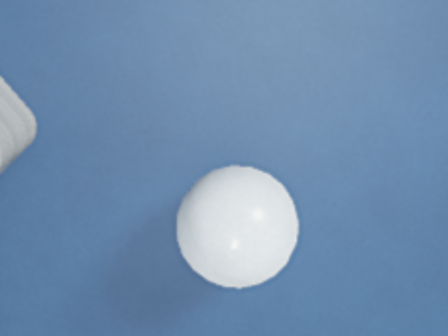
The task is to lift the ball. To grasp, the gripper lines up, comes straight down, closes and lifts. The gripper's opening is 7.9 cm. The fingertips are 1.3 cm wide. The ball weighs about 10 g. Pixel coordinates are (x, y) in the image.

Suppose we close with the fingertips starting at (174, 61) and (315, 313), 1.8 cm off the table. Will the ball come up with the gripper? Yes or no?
Yes
